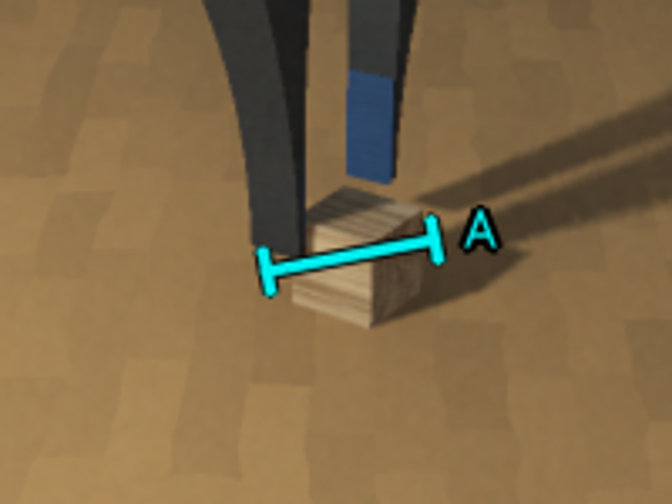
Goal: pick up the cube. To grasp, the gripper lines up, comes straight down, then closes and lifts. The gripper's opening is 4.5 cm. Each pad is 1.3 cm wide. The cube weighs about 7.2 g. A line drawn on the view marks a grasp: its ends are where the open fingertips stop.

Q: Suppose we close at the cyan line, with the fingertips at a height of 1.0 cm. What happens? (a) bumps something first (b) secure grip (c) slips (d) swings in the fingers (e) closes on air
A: b
